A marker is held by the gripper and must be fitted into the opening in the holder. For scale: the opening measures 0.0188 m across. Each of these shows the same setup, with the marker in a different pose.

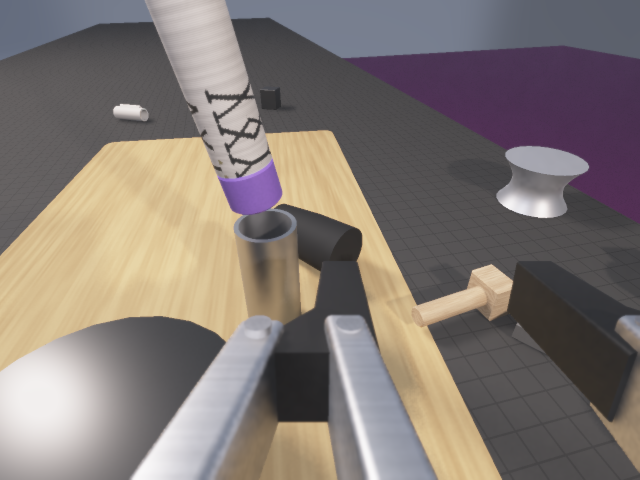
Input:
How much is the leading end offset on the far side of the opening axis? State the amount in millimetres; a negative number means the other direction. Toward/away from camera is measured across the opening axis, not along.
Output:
-0.5

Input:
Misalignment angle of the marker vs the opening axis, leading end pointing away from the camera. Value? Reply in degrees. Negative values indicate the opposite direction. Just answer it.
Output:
0.8

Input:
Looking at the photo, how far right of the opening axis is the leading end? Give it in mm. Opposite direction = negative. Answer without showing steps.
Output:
-1.8
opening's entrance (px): (265,224)
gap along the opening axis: 9.8 mm

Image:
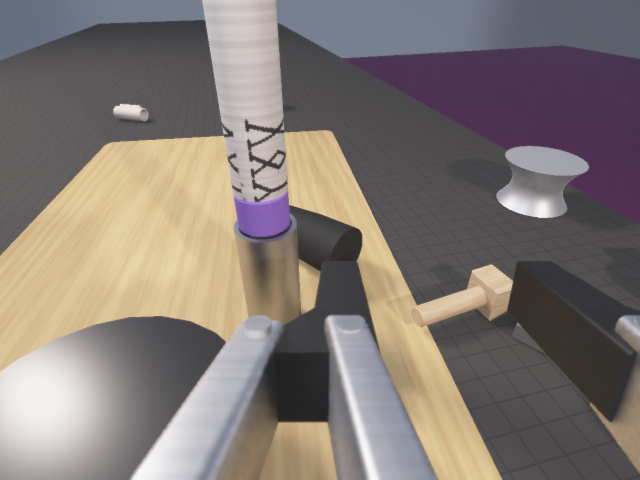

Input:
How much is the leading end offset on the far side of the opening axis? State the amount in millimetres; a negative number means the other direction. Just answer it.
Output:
-0.2

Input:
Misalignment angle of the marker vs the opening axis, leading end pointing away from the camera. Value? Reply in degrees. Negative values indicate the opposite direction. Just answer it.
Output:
-0.3

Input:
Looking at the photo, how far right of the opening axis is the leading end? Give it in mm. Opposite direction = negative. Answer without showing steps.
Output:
-0.2
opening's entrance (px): (265,224)
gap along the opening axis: 0.2 mm

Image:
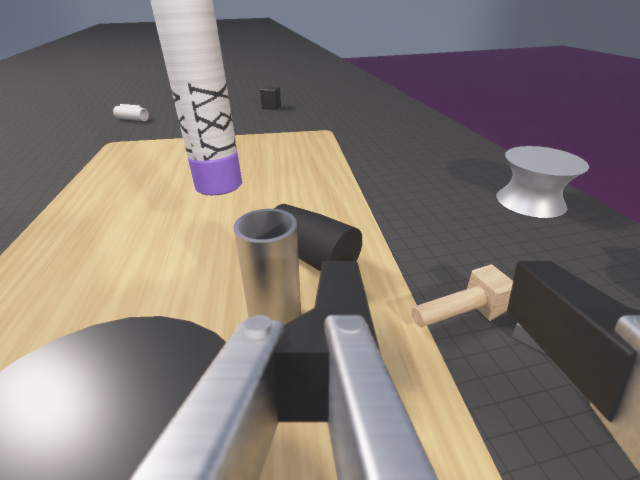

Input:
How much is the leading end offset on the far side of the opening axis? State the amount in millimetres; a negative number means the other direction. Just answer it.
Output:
24.1

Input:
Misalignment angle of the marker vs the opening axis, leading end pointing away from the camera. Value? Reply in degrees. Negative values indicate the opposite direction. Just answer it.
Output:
-4.0

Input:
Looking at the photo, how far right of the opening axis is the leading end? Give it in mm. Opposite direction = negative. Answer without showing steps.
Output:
-14.5
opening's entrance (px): (265,224)
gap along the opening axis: 4.7 mm

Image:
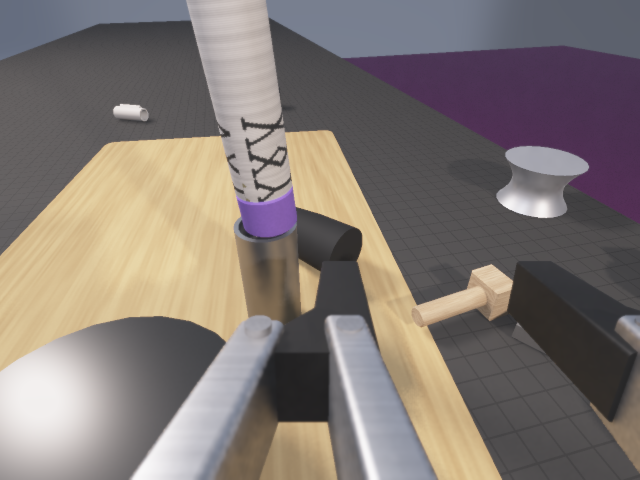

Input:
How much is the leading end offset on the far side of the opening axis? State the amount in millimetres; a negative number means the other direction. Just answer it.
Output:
-4.4

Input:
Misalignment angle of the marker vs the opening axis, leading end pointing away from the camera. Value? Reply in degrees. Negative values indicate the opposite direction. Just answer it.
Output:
2.0

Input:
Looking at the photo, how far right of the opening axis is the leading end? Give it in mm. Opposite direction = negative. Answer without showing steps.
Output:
2.0
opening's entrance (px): (265,224)
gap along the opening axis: 3.1 mm

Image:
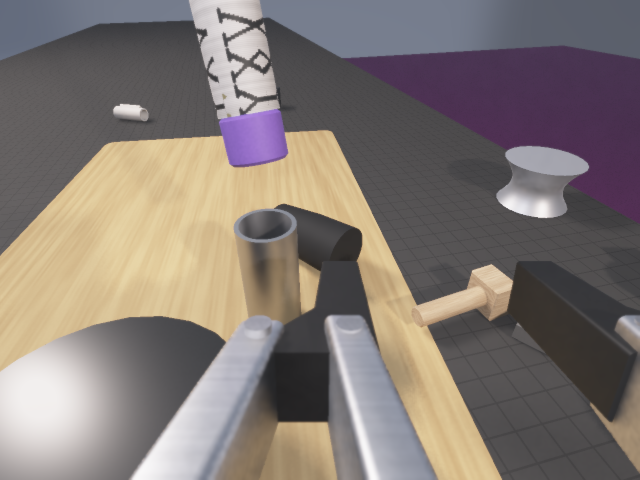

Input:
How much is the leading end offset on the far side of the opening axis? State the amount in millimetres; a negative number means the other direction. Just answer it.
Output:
-4.2

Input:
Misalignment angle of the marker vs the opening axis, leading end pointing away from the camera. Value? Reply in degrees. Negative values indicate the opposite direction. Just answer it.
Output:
-15.4

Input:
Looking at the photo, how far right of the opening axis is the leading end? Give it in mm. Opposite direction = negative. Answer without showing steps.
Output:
0.4
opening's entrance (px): (265,224)
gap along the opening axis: 25.4 mm

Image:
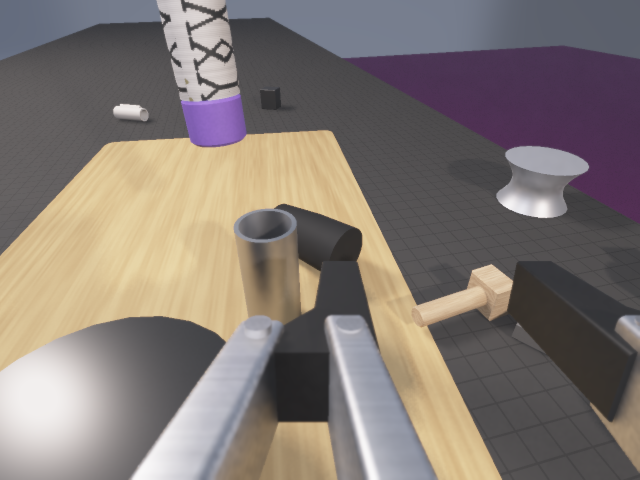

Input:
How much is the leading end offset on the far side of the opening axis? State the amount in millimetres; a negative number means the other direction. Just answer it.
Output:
11.1

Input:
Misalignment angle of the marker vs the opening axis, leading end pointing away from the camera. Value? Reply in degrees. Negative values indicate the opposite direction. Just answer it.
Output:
-4.2

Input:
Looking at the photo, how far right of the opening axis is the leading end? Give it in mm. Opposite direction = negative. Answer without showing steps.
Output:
-11.3
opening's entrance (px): (265,224)
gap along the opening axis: 27.7 mm

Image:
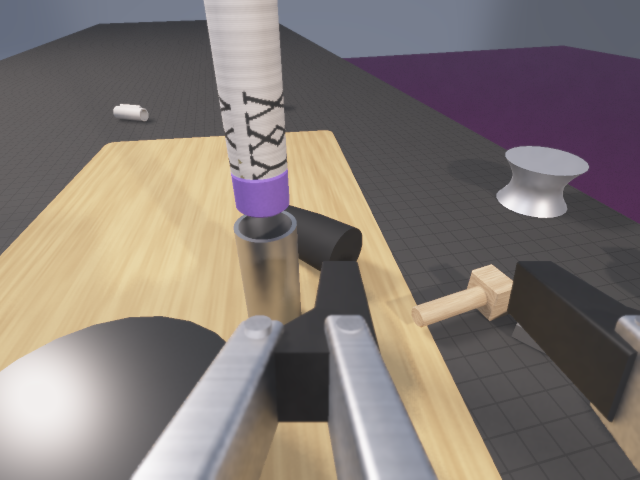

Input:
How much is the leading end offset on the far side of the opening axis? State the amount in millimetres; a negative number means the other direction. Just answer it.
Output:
0.0

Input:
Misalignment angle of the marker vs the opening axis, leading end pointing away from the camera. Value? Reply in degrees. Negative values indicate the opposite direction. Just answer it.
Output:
0.0

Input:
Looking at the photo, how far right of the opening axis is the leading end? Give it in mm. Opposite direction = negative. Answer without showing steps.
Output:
0.0
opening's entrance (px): (265,224)
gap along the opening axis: 7.6 mm
